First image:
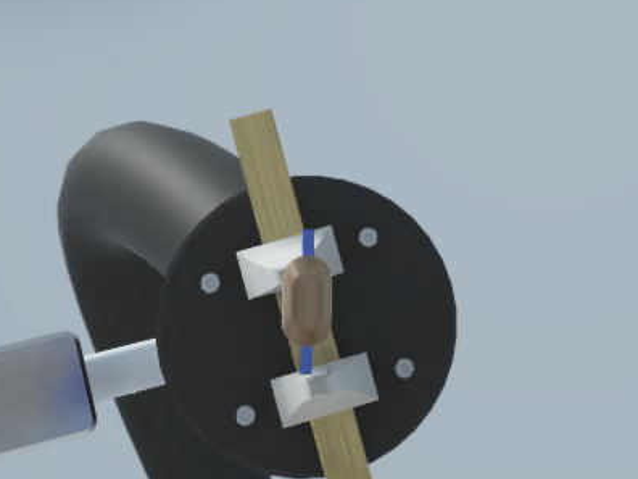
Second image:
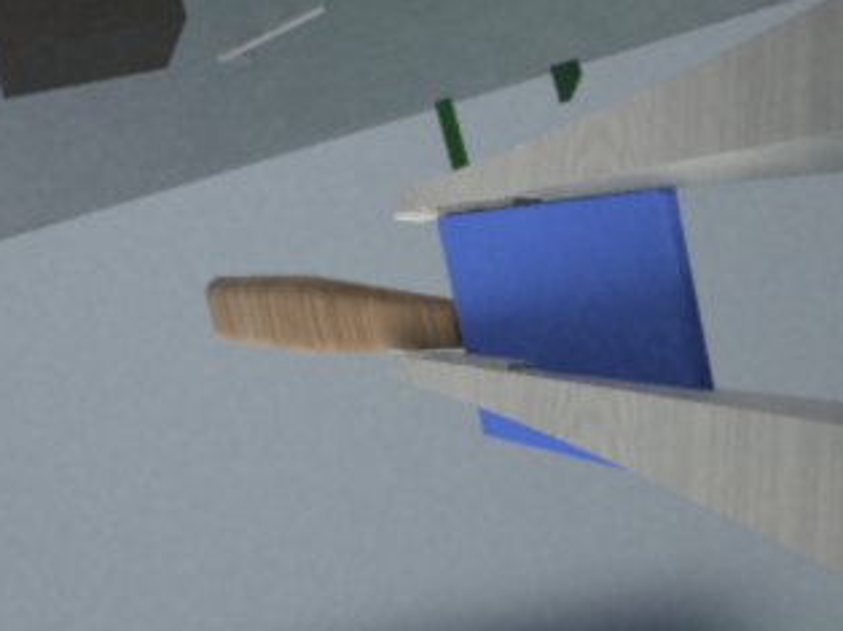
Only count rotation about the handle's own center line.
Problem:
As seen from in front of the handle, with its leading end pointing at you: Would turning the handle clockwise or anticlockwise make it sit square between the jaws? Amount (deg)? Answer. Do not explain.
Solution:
16.2° anticlockwise
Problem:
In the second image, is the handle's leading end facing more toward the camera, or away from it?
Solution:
Away
